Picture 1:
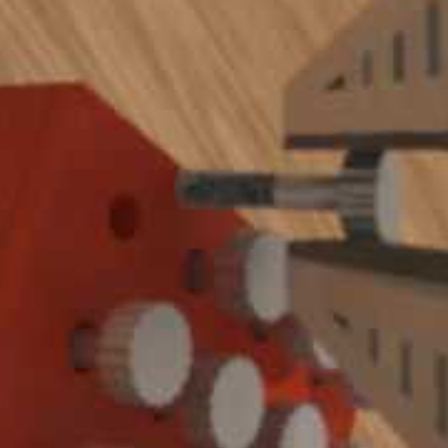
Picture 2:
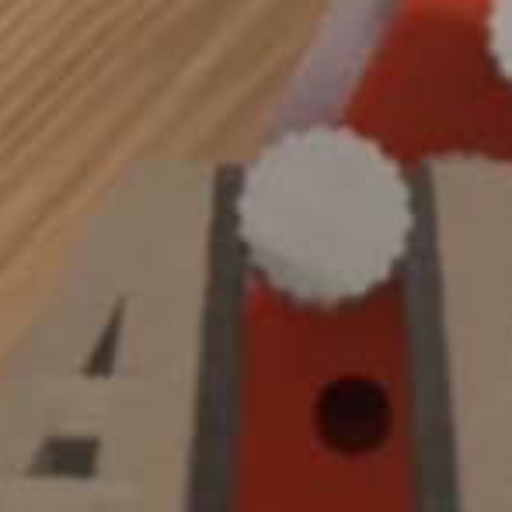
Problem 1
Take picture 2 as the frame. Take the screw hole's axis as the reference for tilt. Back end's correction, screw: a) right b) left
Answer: b

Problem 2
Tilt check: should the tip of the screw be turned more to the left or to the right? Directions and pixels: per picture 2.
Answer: right

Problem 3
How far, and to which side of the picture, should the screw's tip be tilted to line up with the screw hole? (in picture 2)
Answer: 2° to the right

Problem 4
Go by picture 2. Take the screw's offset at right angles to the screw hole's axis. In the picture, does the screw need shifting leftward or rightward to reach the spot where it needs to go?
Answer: It needs shifting rightward.

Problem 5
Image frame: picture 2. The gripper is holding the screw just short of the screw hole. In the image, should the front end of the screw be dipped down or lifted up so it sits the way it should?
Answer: up

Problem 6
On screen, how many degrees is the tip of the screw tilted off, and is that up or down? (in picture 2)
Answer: 12°, down

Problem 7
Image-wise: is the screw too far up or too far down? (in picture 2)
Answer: Too far up

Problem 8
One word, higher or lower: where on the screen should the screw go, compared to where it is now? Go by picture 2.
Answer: lower

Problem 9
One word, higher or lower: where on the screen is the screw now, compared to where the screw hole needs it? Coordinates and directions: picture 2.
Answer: higher
